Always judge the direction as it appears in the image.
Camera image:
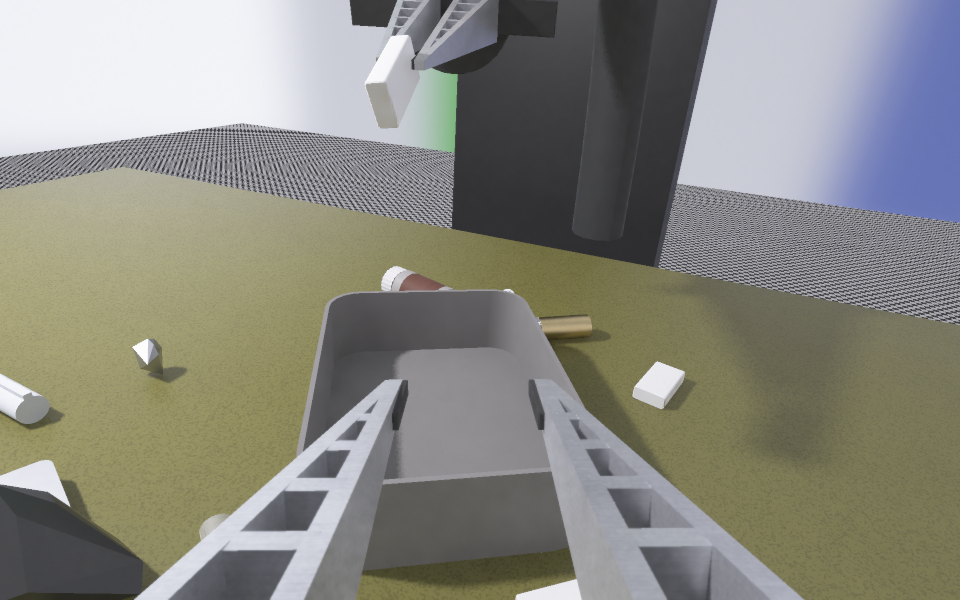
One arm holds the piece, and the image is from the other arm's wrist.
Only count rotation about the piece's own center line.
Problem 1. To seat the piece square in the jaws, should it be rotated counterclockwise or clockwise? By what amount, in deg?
8° clockwise
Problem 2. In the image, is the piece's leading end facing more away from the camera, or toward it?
Toward
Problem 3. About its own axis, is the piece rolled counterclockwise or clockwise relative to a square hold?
Counterclockwise
